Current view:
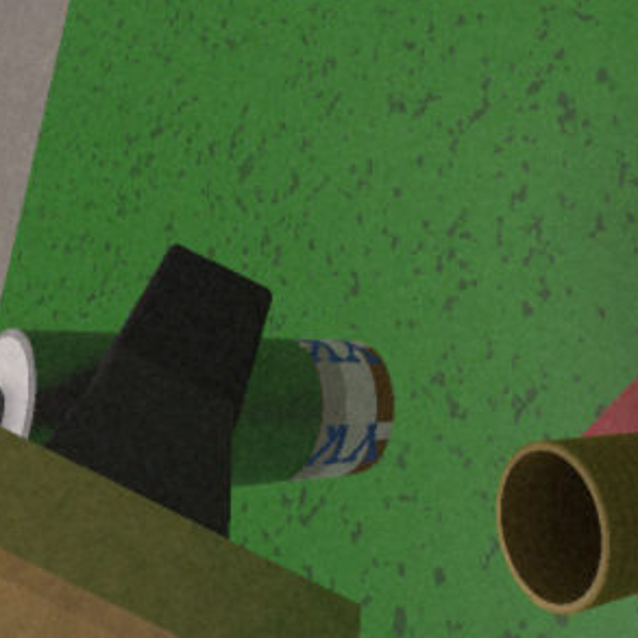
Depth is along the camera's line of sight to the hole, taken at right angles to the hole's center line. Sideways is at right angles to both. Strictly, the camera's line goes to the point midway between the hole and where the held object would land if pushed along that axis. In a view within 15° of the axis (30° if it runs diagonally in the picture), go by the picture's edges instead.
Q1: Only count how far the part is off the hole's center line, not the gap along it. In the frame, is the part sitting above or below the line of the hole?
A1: Above
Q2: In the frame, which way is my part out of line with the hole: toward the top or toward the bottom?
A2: top
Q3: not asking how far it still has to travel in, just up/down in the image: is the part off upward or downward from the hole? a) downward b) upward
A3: b
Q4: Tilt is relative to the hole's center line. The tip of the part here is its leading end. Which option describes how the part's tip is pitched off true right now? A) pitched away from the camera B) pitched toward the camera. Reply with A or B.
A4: A
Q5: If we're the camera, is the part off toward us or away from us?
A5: away from us
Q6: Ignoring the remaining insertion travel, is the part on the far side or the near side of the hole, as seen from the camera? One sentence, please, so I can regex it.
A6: It is on the far side.
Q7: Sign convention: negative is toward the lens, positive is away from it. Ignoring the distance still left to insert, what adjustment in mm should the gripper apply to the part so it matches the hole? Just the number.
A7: -19.5
